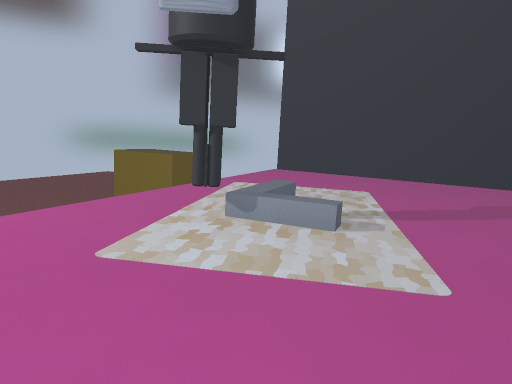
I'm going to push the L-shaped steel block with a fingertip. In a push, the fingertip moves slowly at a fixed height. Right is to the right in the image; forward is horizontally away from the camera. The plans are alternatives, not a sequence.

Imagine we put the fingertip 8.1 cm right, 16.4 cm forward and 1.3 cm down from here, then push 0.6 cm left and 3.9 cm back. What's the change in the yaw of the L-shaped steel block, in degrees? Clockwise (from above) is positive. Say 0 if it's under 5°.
0

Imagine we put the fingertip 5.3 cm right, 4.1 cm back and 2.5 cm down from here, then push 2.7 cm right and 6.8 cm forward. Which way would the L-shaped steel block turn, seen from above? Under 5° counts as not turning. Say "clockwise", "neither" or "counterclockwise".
counterclockwise

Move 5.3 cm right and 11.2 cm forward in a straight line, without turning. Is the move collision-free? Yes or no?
Yes

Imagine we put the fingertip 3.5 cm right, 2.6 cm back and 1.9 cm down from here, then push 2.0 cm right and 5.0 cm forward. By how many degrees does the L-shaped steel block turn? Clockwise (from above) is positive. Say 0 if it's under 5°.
0

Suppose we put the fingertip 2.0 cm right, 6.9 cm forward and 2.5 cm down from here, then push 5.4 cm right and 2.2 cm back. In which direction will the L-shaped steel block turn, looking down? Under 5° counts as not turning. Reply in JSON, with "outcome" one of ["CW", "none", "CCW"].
{"outcome": "none"}

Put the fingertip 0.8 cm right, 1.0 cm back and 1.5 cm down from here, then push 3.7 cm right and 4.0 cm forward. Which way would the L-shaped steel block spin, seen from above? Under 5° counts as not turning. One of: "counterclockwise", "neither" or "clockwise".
neither

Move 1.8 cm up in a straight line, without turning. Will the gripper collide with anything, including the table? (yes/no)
no

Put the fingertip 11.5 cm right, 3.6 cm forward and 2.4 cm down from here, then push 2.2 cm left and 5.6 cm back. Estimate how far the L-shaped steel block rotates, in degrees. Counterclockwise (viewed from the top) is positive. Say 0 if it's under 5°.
-25

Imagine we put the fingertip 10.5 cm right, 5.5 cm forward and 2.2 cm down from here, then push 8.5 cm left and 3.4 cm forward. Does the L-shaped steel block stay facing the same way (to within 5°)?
No

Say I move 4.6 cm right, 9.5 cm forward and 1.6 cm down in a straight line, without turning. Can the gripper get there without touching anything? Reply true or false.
false

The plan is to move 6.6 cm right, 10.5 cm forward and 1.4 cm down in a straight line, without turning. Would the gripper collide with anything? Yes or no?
Yes

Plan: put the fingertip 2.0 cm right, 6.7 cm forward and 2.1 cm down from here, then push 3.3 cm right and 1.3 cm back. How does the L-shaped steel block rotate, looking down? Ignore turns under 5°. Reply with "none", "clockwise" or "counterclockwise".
none
